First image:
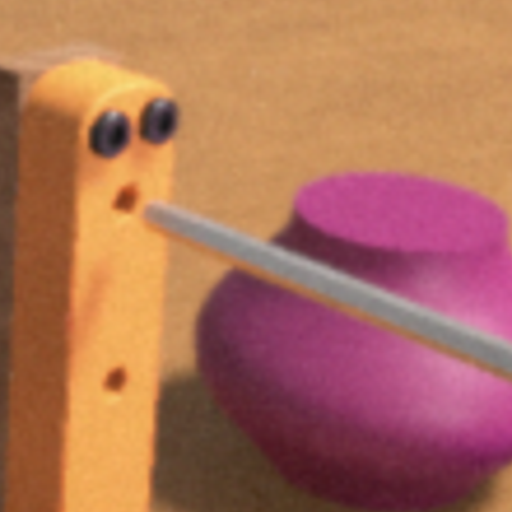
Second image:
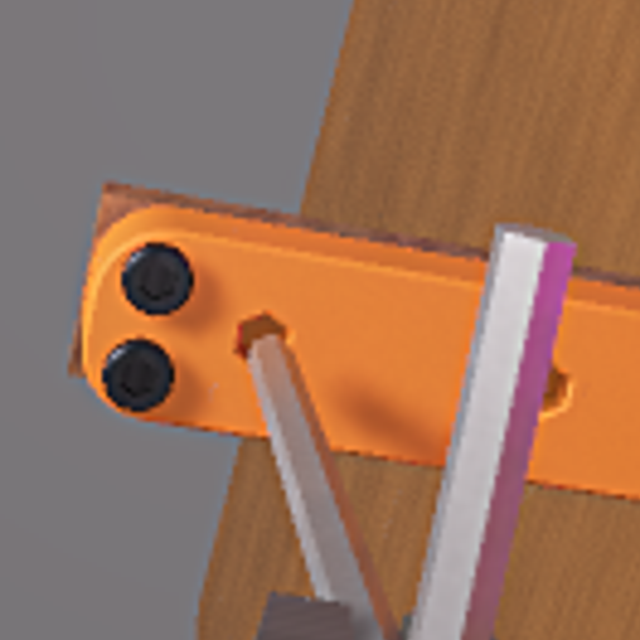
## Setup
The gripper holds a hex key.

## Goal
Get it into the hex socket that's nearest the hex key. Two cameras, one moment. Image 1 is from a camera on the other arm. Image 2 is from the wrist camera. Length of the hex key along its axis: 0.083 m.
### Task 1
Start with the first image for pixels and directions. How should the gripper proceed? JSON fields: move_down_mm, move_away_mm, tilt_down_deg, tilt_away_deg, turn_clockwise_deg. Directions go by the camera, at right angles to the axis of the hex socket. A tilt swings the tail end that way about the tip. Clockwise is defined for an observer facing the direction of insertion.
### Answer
{"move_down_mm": -0.2, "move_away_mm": -0.1, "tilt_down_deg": 0, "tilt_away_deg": 0, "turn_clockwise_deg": 0}

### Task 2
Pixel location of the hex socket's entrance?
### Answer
[126, 202]

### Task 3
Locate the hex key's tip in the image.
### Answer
[150, 213]

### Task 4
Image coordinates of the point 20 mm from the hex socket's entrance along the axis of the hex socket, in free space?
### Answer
[243, 250]

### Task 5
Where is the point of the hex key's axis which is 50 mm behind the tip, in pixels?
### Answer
[479, 349]

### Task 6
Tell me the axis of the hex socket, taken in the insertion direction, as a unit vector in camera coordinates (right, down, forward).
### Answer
[-0.73, -0.27, 0.62]

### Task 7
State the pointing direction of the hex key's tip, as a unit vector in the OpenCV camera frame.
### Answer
[-0.74, -0.27, 0.62]

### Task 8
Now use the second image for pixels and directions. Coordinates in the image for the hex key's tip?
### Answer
[269, 354]

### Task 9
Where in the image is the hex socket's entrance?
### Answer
[263, 342]

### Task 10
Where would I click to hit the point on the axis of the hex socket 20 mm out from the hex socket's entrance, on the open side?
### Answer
[284, 407]

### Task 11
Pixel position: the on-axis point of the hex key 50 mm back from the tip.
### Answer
[339, 561]

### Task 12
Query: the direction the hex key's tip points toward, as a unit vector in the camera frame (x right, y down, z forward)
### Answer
[-0.12, -0.10, 0.99]

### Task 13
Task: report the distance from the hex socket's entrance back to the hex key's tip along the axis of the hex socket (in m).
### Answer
0.004 m

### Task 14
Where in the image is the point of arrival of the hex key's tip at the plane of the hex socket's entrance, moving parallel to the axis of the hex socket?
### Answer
[265, 342]

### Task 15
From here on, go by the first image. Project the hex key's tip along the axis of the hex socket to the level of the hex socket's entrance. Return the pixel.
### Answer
[126, 203]

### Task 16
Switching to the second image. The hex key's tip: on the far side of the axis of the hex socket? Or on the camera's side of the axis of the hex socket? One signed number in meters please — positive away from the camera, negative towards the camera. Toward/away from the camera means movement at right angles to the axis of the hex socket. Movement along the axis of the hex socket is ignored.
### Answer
0.000
